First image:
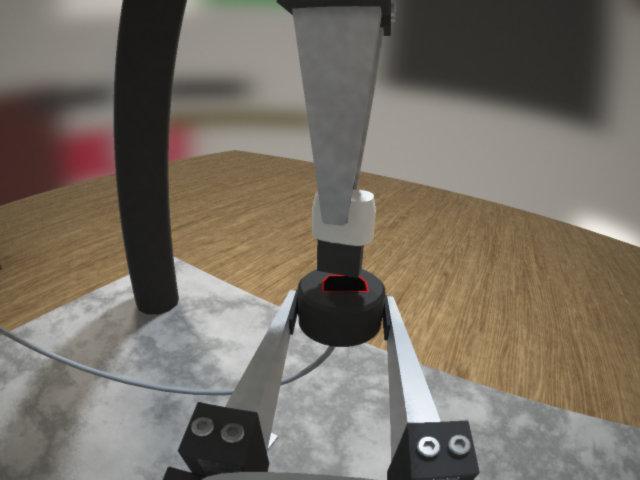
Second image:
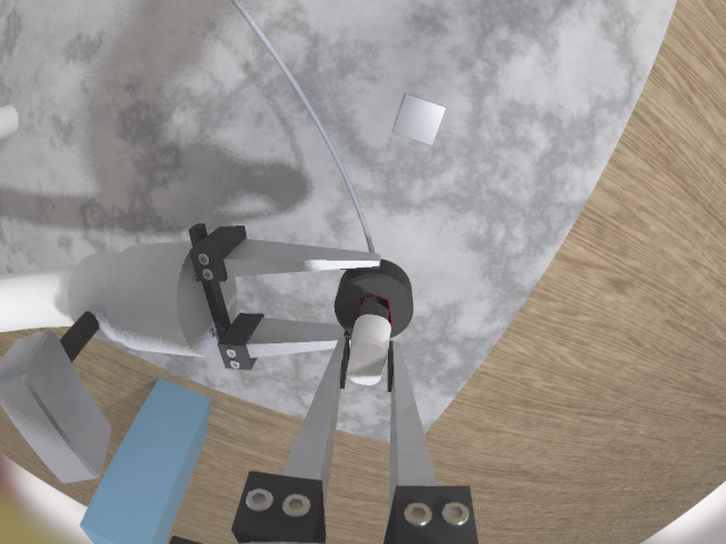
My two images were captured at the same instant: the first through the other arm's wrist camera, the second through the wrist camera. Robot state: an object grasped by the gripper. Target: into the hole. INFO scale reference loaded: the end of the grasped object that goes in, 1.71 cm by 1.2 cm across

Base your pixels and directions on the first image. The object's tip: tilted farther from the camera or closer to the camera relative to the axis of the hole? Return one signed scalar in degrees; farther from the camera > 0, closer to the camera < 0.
+3
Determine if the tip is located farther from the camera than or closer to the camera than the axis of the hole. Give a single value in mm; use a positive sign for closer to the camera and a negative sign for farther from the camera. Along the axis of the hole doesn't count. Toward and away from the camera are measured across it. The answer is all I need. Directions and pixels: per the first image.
+0.5
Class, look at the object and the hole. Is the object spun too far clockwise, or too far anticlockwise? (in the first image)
clockwise
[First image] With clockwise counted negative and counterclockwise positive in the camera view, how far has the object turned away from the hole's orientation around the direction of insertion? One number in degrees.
-18°
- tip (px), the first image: (340,267)
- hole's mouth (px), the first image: (344,283)
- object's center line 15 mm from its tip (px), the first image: (342,234)
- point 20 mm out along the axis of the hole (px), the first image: (347,240)
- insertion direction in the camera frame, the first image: [-0.02, 0.92, 0.40]
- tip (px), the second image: (374,318)
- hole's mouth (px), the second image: (376,312)
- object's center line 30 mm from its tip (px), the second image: (366,361)
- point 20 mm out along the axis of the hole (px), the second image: (374,337)
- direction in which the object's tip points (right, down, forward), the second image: [0.12, -0.44, 0.89]
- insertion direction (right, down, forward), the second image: [0.07, -0.44, 0.90]
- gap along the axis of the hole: 7.9 mm
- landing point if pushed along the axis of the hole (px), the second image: (374,309)
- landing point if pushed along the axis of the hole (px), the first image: (340,283)
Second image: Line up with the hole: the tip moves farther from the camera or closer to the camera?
farther
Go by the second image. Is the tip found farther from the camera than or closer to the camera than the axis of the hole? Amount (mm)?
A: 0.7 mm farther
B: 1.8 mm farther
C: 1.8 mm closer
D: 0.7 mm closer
C
